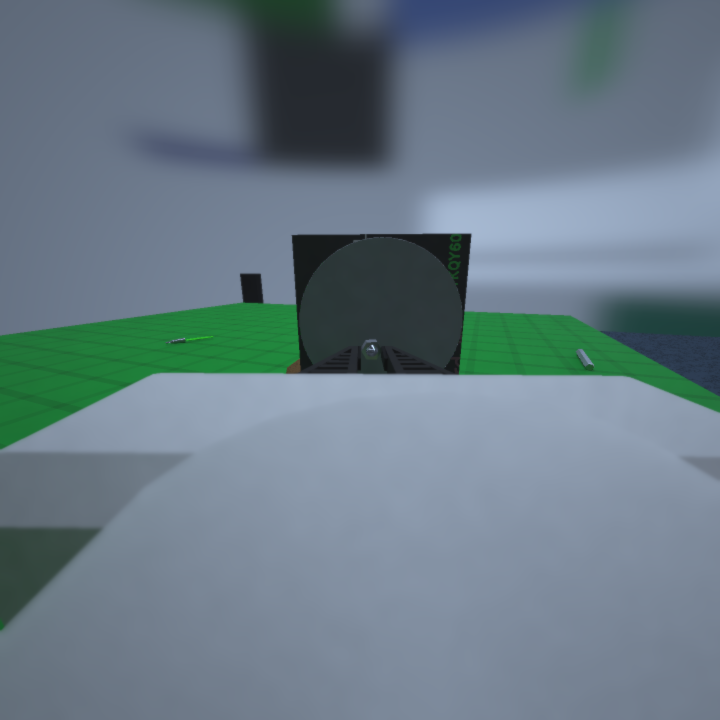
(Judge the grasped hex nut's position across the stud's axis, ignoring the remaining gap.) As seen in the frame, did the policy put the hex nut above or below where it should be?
Above
